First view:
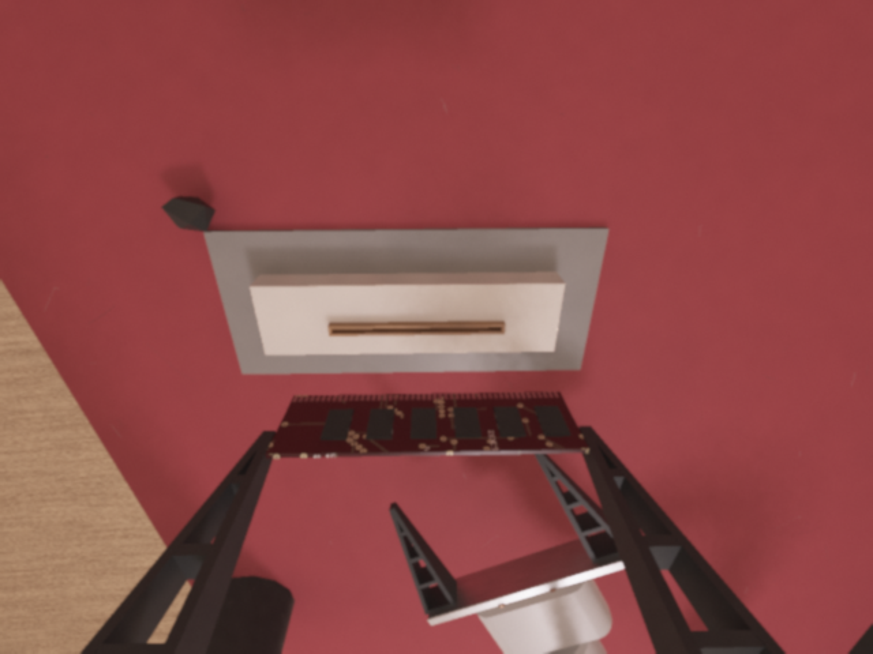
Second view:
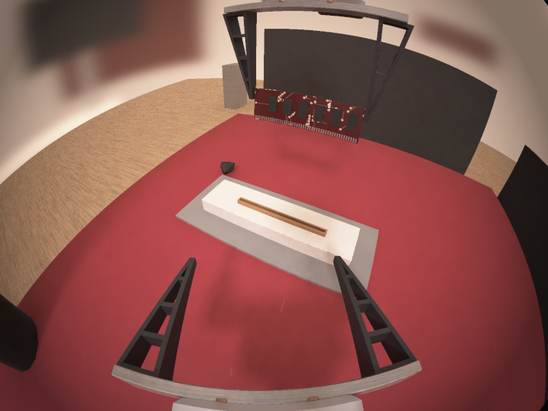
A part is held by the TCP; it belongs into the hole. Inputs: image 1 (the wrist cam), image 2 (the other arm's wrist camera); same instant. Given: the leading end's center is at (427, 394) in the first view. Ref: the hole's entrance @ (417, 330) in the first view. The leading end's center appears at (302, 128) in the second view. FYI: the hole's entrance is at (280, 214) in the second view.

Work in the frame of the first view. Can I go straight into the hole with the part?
Not yet. Swing the part's tail end 3.5° away from the viewer, pivoting on its leading end. Shift the part 5.0 mm to the left and 23.3 mm away from the viewer. Then guide it straight in.
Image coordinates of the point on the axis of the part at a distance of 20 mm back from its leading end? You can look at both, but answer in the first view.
(428, 431)
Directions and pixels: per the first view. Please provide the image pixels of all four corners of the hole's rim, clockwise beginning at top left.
(332, 329), (500, 327), (500, 331), (333, 333)
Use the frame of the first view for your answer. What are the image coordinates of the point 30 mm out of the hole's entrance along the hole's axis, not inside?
(416, 359)
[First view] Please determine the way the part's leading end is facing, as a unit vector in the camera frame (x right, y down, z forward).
[-0.02, -0.42, 0.91]
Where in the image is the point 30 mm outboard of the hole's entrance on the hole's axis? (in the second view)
(281, 191)
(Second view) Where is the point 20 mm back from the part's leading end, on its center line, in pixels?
(305, 106)
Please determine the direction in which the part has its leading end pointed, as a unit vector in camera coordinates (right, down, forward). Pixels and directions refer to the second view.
[-0.05, 0.78, 0.63]
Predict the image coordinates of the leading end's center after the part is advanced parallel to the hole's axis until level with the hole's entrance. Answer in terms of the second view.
(293, 203)
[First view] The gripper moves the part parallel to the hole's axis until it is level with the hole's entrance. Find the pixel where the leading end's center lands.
(426, 294)
